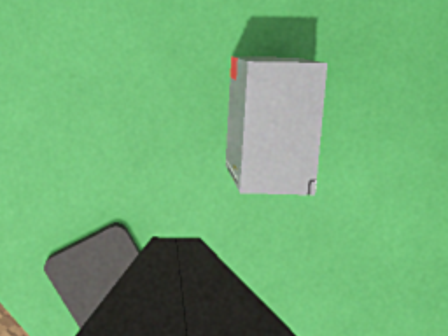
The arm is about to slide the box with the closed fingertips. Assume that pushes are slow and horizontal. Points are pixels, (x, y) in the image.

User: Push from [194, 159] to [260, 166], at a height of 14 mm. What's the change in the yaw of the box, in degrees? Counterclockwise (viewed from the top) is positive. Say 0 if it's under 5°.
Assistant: 41
